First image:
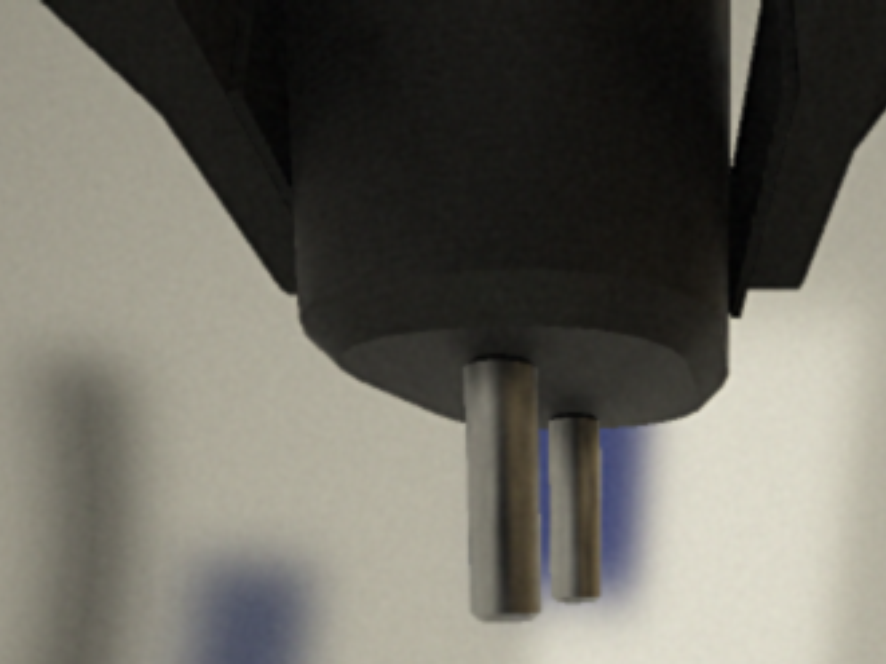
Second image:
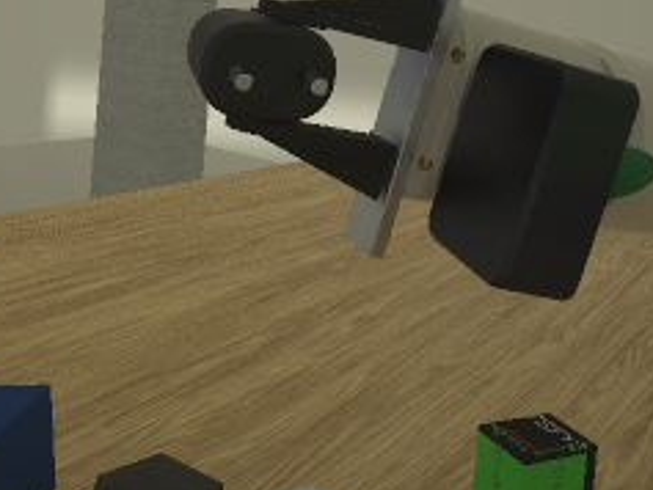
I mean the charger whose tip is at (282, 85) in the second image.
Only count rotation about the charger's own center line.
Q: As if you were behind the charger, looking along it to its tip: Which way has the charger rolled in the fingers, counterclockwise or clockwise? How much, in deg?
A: 10° clockwise
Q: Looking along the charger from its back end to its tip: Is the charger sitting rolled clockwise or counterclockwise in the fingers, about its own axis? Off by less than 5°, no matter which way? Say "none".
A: clockwise
